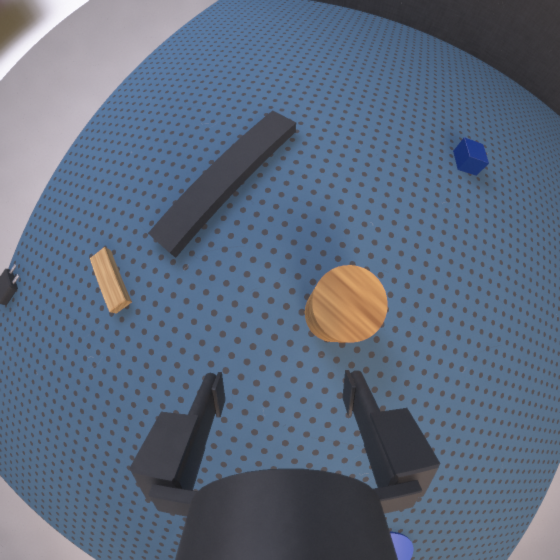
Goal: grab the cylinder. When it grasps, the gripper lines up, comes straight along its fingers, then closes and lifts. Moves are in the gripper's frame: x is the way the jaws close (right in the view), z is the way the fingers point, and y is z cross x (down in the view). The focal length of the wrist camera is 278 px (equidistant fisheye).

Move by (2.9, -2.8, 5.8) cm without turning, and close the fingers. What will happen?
A finger hits the cylinder on the way in.
